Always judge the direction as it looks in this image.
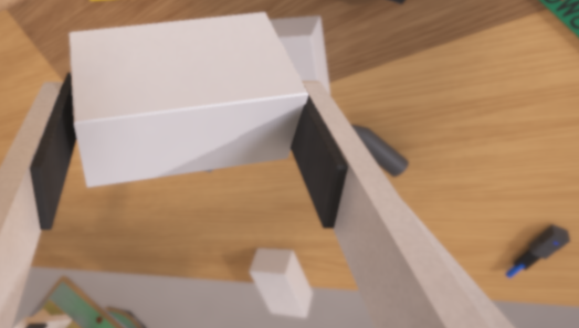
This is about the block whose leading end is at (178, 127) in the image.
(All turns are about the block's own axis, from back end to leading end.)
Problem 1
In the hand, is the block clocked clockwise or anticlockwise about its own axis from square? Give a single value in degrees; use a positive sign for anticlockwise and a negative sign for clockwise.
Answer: 10
